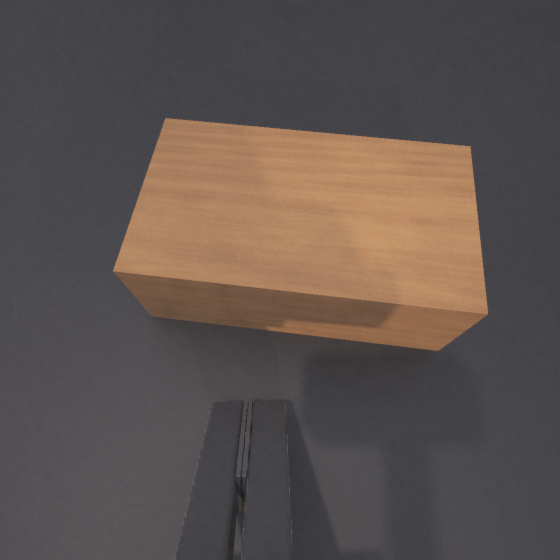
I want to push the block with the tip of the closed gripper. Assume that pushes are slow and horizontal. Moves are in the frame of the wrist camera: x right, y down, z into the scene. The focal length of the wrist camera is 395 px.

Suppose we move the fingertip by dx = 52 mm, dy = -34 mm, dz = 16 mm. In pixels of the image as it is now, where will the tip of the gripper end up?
[391, 308]

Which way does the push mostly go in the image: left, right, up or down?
right

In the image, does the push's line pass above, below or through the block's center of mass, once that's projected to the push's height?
Below it

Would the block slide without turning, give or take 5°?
No.

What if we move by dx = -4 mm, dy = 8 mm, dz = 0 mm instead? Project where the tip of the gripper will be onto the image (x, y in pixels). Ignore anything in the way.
[237, 440]
